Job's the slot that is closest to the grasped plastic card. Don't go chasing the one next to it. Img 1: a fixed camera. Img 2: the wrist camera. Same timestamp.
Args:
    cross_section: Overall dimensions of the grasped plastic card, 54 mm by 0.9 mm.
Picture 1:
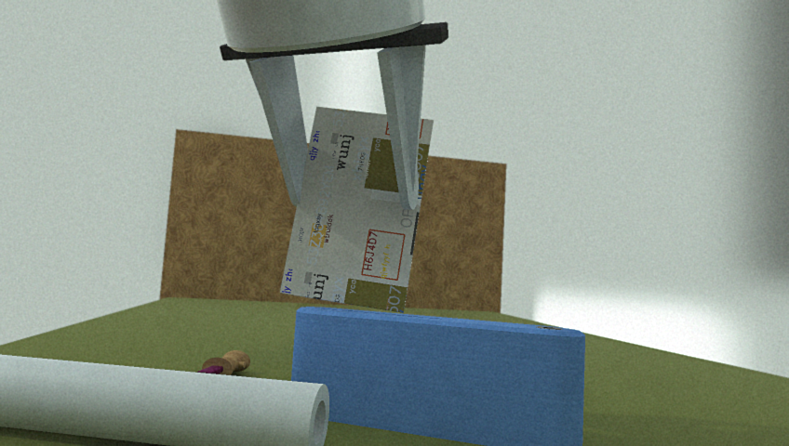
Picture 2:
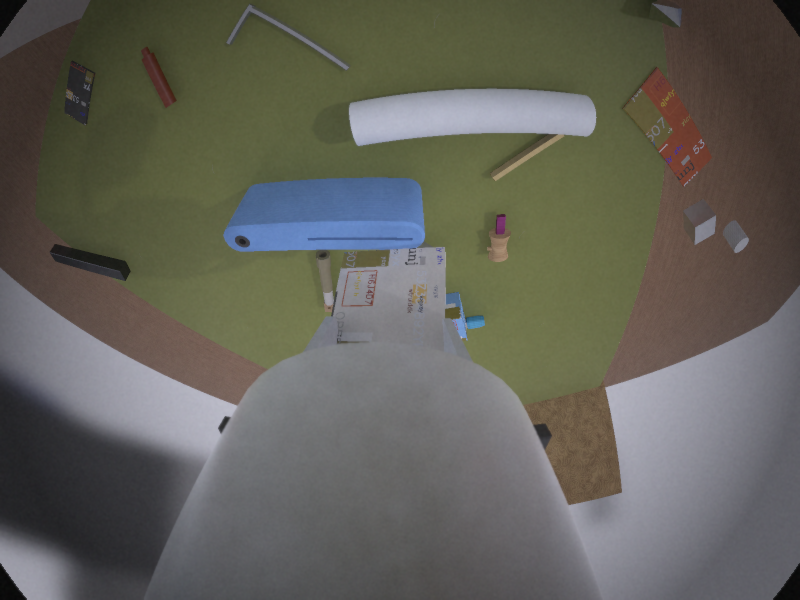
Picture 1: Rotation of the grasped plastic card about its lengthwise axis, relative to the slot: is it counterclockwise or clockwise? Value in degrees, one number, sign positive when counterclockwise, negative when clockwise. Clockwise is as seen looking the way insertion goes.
12
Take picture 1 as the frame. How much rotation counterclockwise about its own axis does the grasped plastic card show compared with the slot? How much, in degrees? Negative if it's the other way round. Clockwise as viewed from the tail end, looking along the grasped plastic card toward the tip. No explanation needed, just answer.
12
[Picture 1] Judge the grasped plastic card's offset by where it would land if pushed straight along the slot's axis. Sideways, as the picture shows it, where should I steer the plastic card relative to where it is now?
Further right
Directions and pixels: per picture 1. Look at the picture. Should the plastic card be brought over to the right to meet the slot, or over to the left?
right
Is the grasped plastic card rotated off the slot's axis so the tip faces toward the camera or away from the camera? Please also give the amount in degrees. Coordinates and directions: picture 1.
toward, 4°
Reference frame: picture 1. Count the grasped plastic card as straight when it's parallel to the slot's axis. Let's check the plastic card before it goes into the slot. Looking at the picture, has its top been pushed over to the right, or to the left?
Right
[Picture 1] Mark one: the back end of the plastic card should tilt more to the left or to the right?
left
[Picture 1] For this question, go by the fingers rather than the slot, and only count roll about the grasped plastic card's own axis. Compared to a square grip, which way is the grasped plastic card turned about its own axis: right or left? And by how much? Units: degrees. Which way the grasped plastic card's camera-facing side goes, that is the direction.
right, 12°
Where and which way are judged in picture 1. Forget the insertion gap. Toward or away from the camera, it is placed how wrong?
Too far away from the camera
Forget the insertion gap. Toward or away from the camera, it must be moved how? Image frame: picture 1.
Toward the camera
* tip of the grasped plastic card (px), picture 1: (340, 302)
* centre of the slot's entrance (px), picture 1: (375, 313)
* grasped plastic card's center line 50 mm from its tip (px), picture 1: (360, 189)
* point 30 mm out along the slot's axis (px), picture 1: (380, 239)
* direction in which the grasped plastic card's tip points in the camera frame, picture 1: [-0.16, 0.97, -0.17]
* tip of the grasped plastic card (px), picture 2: (393, 249)
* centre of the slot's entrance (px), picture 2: (358, 238)
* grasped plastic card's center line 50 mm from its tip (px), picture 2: (382, 340)
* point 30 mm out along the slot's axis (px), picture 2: (352, 285)
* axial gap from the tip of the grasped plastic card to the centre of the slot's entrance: 3 mm
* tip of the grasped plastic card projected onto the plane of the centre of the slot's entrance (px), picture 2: (393, 245)
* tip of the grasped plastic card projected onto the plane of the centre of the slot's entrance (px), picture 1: (340, 309)
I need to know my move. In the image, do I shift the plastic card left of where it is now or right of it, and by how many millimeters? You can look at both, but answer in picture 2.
Left of it, 18 mm
